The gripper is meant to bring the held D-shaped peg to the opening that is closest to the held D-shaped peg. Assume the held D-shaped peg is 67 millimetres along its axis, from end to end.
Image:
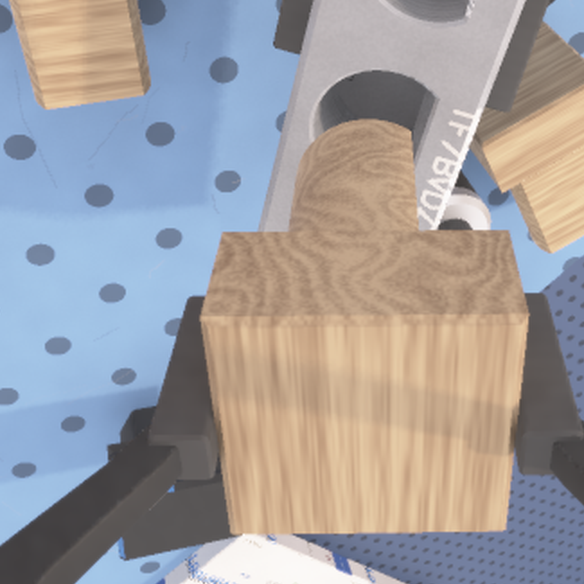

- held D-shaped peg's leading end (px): (368, 185)
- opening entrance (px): (380, 135)
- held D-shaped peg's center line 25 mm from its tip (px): (368, 258)
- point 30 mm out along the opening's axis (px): (363, 211)
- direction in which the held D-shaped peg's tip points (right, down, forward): [-0.02, -0.53, 0.84]
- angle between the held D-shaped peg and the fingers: 0°
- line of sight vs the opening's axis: 29°
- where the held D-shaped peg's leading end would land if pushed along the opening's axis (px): (380, 135)
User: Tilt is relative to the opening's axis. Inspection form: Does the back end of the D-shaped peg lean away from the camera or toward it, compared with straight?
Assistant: The back end leans 3° toward the camera.
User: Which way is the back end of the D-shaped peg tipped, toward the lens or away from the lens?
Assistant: Toward the lens
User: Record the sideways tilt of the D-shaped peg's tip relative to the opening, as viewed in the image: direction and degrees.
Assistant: Left, 6°
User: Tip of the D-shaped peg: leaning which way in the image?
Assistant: Left
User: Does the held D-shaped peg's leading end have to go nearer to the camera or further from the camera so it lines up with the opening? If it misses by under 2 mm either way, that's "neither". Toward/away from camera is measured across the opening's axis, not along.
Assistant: neither
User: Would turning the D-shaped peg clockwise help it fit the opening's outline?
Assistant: Yes.
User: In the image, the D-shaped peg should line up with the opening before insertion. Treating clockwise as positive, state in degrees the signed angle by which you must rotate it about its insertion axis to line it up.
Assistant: +16°
